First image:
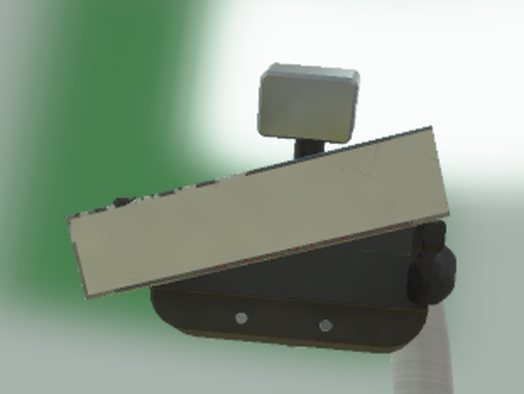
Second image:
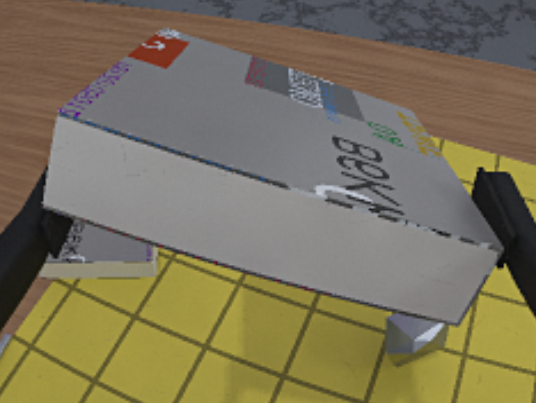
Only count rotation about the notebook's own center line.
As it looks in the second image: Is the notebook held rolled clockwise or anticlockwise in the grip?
Clockwise
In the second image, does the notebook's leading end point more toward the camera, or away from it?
Away
